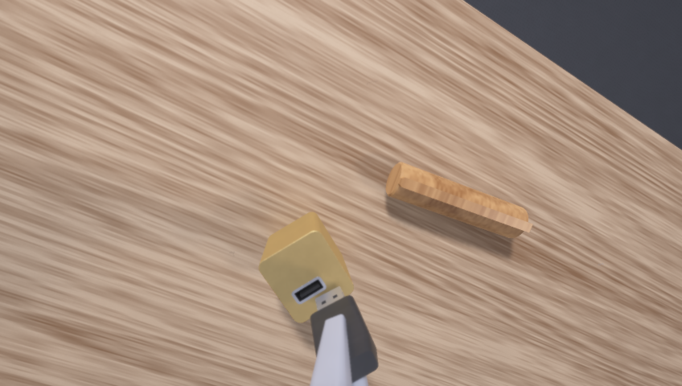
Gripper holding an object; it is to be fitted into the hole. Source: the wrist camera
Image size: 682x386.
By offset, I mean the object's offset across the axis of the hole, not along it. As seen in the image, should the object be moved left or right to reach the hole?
Left

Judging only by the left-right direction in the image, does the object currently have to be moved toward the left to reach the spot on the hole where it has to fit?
Yes

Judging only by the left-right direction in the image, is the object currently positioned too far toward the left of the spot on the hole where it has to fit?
No

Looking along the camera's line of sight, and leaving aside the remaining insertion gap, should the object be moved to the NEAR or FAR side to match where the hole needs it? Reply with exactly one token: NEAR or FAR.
NEAR

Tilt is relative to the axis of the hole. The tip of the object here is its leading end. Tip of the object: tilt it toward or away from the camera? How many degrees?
Away, 3.5°

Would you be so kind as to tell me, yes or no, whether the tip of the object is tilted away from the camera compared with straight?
No

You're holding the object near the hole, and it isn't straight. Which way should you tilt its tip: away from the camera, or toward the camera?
away

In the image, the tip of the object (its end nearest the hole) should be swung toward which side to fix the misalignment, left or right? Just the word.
right

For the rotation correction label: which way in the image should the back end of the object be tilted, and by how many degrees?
Left, 3.8°

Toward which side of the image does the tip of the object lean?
Left

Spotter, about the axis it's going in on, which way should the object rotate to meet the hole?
Counterclockwise

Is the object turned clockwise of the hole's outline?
Yes.
